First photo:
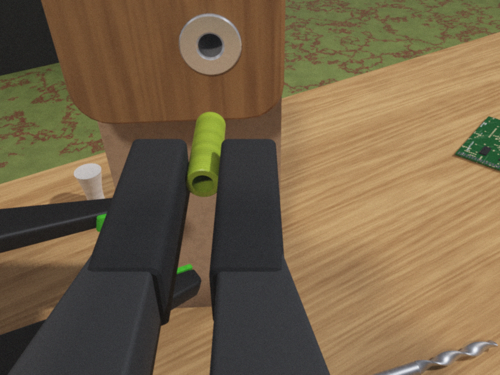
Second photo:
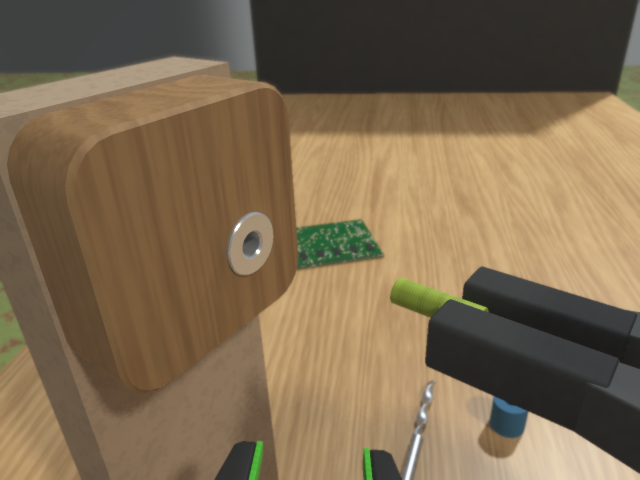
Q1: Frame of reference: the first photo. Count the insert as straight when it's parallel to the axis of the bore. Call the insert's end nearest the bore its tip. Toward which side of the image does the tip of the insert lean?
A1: Right
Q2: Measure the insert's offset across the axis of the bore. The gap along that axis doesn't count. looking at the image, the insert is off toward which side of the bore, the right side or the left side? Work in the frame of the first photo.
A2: the right side
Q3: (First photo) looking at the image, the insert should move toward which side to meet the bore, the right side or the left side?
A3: the left side
